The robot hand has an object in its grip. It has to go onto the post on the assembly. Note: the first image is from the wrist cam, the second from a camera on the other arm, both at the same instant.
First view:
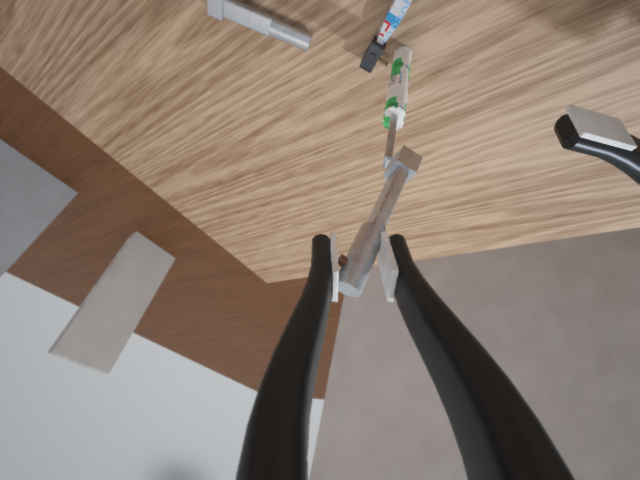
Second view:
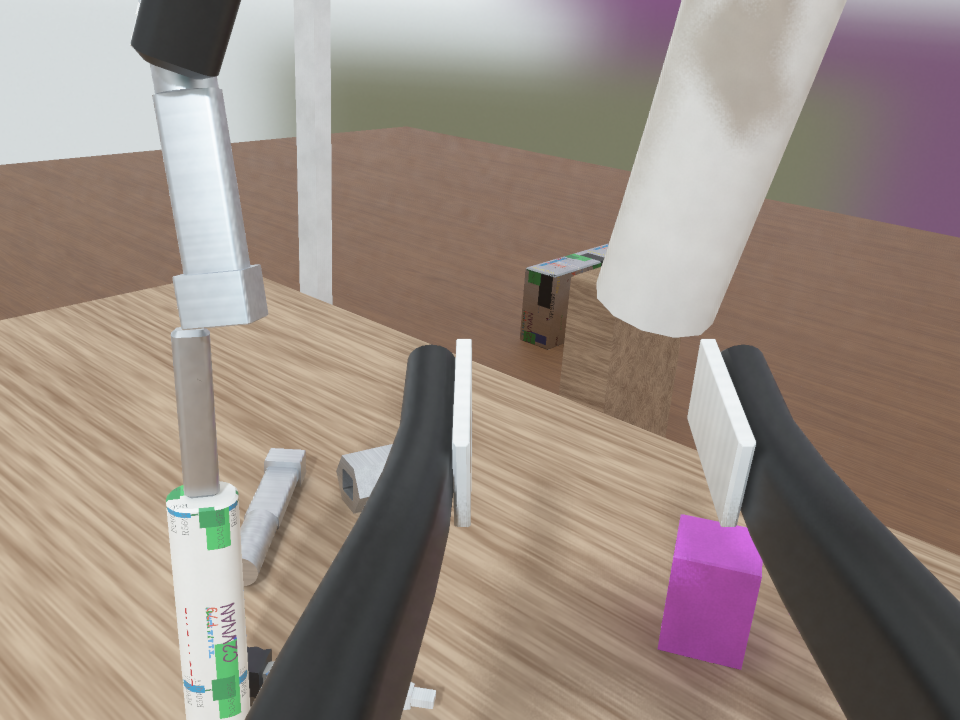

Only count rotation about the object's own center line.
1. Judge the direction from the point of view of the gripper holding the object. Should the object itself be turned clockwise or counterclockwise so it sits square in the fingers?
counterclockwise
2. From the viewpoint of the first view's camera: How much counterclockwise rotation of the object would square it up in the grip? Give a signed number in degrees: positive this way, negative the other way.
19
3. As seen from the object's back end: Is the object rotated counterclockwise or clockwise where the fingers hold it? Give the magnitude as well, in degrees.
clockwise, 19°
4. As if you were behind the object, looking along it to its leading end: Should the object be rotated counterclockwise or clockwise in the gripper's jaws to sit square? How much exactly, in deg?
counterclockwise, 19°
